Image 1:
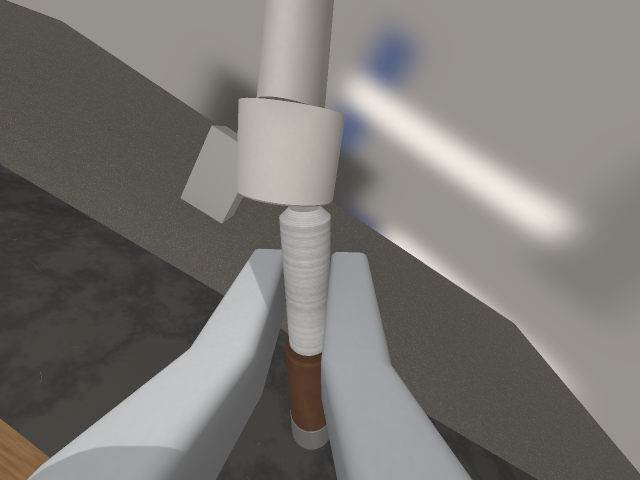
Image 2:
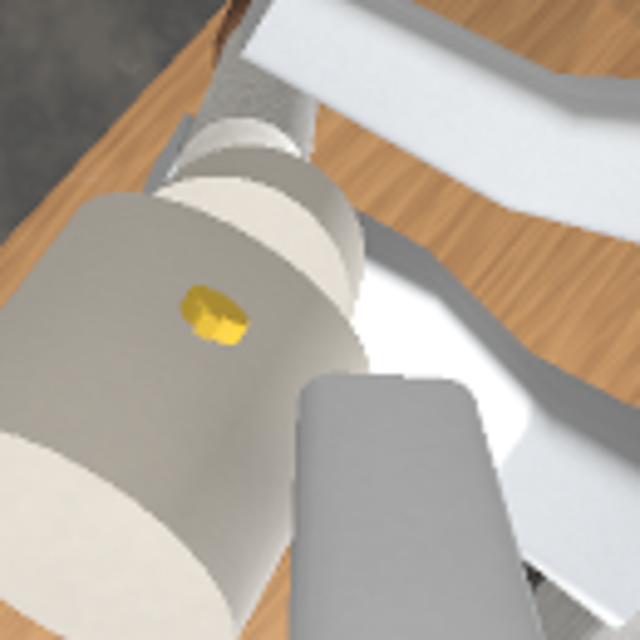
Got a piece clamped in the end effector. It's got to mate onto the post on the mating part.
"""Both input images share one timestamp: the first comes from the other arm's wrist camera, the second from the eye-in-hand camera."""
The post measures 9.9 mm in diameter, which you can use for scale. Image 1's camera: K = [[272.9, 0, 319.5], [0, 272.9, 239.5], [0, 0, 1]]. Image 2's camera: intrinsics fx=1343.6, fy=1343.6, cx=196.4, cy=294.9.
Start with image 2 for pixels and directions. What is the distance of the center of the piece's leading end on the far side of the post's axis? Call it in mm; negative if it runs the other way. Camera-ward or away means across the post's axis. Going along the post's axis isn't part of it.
3.7
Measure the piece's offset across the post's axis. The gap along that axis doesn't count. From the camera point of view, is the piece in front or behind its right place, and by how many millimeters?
Behind, 3.7 mm
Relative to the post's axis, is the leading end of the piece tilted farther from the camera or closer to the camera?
Farther
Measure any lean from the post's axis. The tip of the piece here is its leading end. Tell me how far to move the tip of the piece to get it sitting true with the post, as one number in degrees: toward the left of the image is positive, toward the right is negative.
5.6°
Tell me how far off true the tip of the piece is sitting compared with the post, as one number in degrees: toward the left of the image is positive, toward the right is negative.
-5.6°
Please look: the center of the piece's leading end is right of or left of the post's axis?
Right
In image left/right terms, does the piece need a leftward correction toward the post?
Yes
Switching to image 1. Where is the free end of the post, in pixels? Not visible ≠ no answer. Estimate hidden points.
[304, 206]
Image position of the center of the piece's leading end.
[285, 195]
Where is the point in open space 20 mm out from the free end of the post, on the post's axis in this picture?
[300, 85]
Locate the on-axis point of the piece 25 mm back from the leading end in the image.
[300, 24]
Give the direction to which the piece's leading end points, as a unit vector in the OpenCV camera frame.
[-0.13, 0.93, 0.33]
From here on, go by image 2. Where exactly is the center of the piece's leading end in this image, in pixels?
[251, 256]
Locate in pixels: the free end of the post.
[238, 189]
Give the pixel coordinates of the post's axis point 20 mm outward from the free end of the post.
[208, 304]
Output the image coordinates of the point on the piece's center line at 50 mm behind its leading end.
[63, 548]
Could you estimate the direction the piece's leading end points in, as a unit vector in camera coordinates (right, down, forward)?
[0.18, -0.25, 0.95]
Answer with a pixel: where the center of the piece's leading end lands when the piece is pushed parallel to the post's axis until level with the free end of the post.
[255, 240]
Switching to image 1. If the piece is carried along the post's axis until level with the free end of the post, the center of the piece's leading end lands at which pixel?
[286, 212]
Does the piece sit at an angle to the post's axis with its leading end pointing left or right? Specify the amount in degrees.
Left, 8.5°
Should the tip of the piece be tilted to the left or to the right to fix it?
The tip should be tilted to the right.
